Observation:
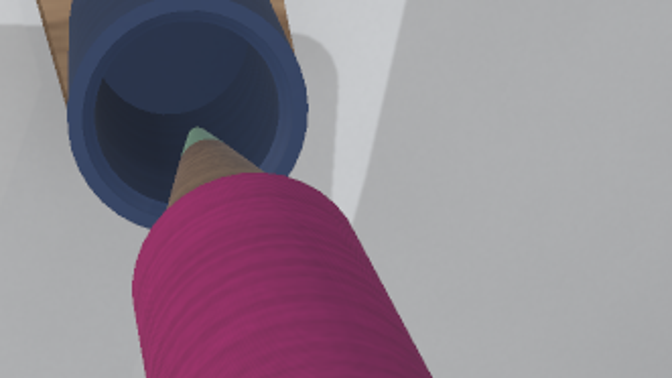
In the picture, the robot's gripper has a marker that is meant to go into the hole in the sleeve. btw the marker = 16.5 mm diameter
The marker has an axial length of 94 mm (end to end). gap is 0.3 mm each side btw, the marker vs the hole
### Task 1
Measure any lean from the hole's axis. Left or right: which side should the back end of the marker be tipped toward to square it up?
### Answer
Left

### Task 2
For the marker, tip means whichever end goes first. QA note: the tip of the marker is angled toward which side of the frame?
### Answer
Left
